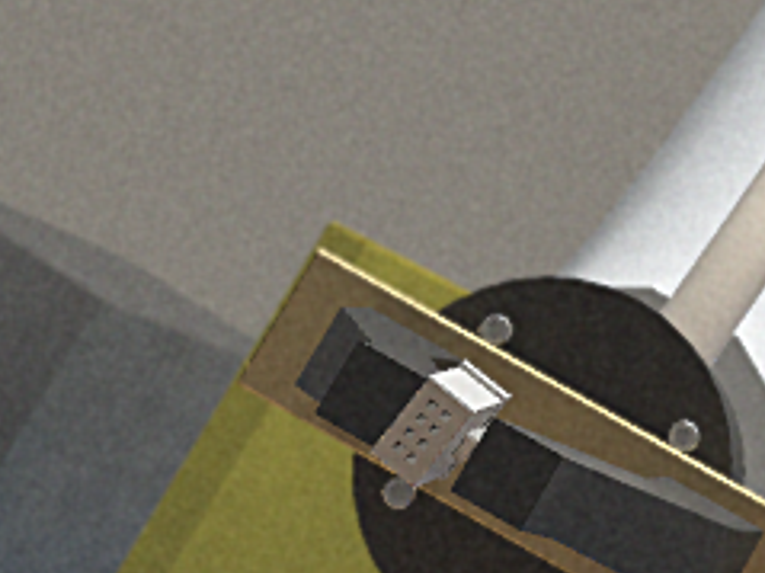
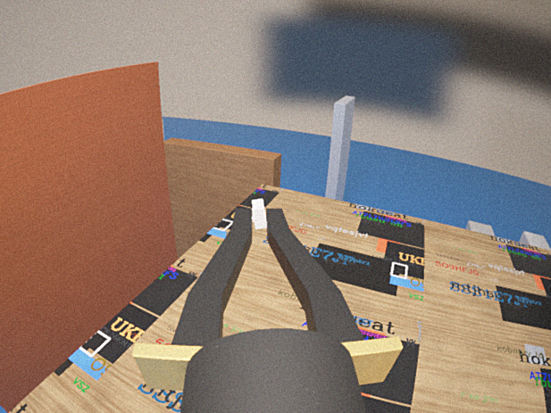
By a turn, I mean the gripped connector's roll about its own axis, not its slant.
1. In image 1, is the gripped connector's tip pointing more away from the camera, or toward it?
Toward
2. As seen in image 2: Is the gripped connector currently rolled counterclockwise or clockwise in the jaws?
Counterclockwise
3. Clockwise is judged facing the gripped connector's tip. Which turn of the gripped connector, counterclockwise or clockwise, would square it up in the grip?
Counterclockwise
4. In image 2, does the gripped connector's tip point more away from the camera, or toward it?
Away
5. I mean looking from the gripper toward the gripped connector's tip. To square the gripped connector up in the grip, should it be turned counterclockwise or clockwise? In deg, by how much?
9° clockwise
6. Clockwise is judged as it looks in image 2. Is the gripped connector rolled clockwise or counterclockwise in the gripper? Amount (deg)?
9° counterclockwise
